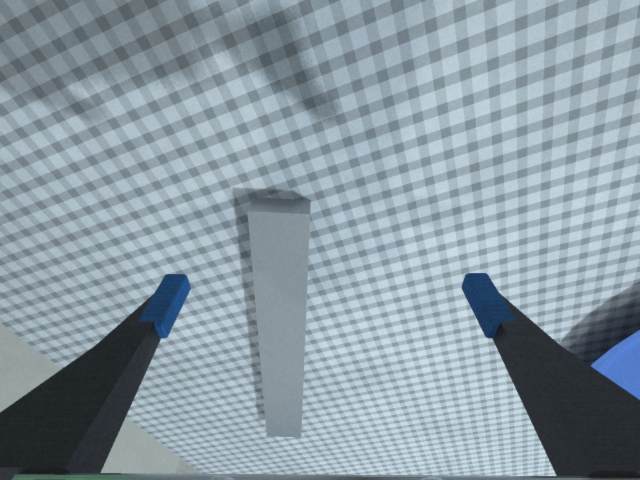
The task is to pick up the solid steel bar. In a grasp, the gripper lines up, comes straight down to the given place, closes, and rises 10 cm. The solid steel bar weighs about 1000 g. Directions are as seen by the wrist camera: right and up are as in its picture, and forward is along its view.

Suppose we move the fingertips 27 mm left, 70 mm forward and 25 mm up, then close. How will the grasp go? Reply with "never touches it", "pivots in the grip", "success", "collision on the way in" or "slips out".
pivots in the grip
